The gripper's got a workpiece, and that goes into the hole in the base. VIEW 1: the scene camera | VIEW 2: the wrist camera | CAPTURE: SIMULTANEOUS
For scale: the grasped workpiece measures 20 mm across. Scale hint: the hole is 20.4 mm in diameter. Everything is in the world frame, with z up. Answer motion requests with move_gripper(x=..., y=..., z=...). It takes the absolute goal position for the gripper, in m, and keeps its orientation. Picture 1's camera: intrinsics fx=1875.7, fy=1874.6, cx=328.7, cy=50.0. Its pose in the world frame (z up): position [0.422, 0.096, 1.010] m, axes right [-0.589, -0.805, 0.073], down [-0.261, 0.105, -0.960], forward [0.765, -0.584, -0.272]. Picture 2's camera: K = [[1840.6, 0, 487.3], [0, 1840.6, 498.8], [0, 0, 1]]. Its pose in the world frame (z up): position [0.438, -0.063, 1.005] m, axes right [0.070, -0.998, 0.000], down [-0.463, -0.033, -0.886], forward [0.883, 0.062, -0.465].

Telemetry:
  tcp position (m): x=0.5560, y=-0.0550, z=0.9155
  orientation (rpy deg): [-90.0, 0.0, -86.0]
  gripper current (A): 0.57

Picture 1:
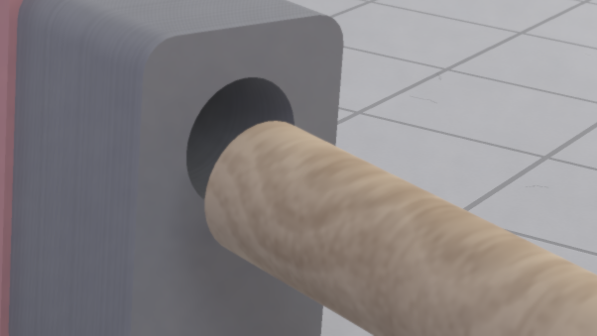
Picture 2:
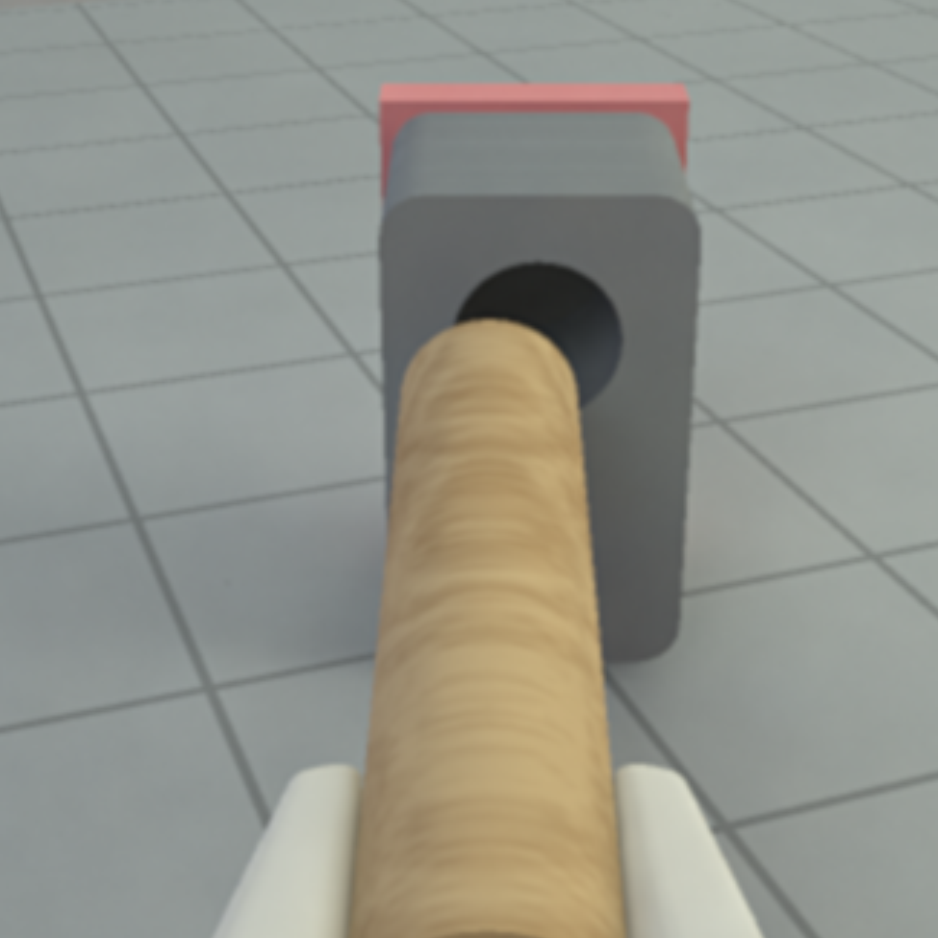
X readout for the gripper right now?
0.5560
